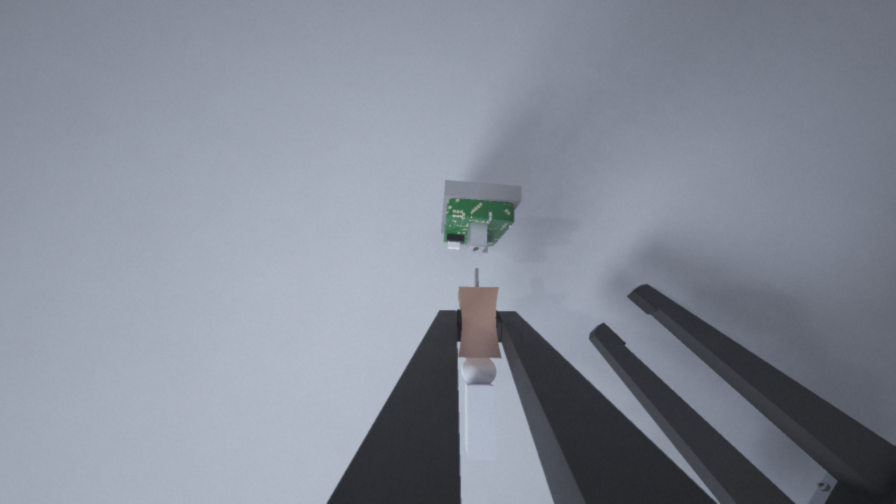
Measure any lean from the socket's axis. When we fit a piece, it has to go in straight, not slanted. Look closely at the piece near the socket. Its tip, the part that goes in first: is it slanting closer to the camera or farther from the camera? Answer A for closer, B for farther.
B
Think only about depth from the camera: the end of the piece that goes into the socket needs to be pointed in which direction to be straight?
Toward the camera
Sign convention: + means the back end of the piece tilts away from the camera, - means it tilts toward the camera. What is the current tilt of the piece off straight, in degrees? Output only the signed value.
-8
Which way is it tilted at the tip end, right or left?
left
